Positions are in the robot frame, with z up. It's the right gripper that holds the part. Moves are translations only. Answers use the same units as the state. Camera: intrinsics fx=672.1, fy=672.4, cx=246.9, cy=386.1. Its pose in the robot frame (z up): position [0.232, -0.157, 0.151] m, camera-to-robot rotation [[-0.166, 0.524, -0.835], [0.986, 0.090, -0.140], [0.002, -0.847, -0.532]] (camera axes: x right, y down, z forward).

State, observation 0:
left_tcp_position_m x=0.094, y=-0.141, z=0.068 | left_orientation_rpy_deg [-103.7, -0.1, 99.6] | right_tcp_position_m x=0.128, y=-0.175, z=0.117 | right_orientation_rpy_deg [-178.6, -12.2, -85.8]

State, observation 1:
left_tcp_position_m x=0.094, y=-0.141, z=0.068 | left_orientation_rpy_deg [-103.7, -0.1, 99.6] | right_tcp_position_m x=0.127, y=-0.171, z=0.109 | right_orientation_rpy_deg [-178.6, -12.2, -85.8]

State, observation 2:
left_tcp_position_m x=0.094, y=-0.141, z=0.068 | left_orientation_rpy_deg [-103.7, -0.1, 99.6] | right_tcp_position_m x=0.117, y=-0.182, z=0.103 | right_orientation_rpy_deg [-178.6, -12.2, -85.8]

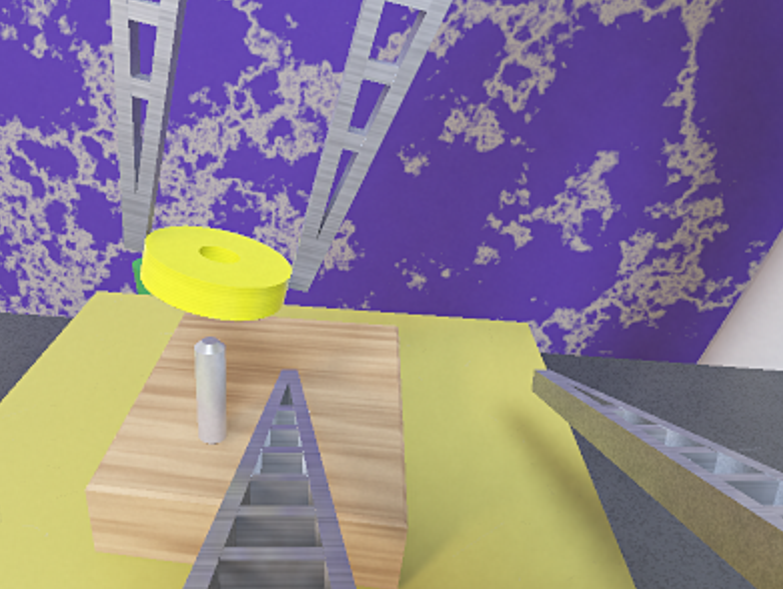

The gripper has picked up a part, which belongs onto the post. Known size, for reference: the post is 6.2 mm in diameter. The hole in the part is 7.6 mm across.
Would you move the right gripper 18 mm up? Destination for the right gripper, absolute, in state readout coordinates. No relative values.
x=0.117, y=-0.182, z=0.121

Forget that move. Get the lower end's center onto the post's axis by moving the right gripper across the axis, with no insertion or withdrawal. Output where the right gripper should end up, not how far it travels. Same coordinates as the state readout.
x=0.116, y=-0.183, z=0.103
